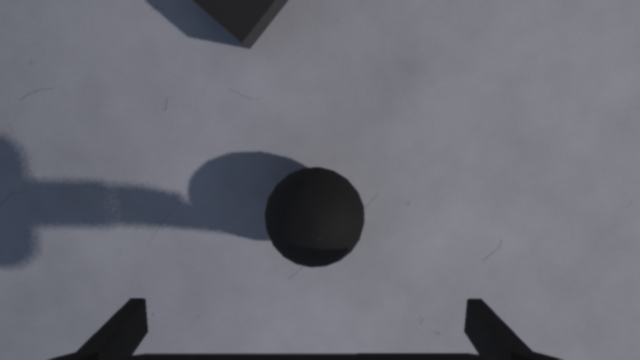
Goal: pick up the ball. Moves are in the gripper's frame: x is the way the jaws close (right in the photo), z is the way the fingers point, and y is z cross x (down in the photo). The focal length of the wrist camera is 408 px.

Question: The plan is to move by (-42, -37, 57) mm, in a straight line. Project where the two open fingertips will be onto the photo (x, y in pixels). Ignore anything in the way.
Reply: (96, 171) and (334, 174)

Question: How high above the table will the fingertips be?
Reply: 13 mm

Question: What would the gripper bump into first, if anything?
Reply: The ball
